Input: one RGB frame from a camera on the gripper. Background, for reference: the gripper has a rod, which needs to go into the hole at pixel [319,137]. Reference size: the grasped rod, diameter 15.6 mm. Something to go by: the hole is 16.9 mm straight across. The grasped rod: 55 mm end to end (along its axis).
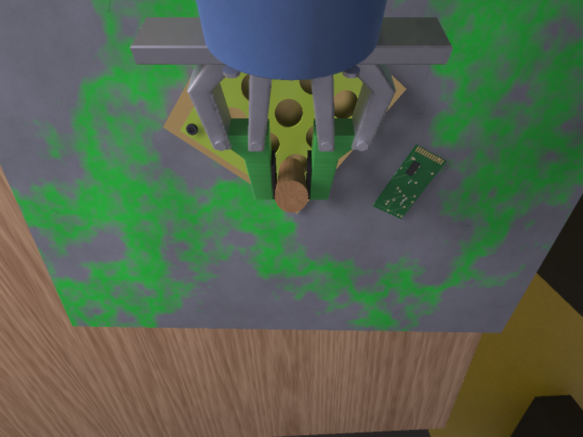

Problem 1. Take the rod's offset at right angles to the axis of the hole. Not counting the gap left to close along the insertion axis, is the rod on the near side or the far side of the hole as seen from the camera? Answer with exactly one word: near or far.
far

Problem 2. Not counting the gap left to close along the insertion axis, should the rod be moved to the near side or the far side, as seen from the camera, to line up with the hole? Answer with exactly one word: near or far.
near

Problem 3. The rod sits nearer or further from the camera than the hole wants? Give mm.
Further, 14.7 mm.

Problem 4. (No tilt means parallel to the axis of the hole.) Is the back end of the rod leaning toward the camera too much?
Yes

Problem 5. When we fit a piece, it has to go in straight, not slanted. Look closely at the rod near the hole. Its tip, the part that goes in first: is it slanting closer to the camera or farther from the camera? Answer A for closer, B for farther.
B

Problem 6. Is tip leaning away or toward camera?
away

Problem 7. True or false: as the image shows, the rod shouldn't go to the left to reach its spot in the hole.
True
